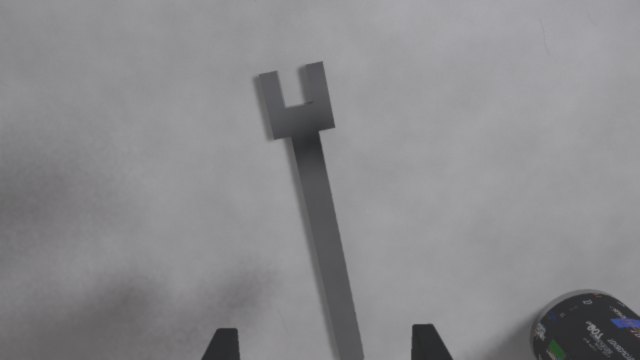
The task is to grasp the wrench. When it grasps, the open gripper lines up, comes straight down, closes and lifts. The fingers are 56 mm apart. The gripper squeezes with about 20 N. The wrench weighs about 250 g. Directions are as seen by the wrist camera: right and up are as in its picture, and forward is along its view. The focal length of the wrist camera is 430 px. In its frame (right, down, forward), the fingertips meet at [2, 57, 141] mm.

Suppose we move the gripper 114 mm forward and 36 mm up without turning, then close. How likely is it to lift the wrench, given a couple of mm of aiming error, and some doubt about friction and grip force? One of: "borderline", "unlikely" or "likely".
borderline
